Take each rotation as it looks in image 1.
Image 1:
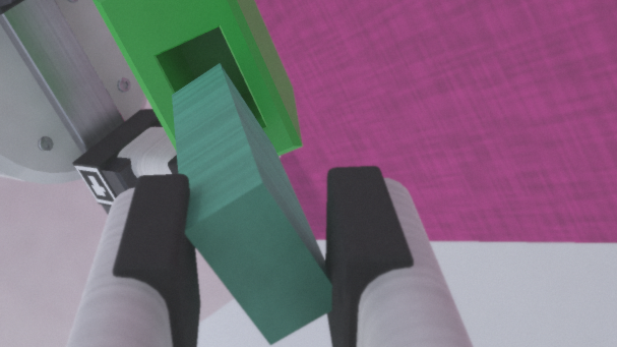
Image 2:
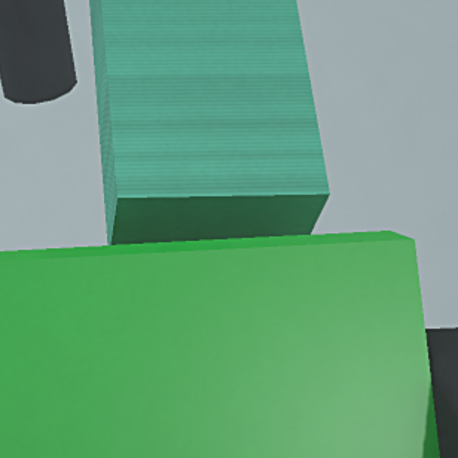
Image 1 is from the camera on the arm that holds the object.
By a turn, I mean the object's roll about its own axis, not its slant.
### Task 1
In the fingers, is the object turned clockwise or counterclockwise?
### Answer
counterclockwise
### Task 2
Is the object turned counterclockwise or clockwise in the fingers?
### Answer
counterclockwise
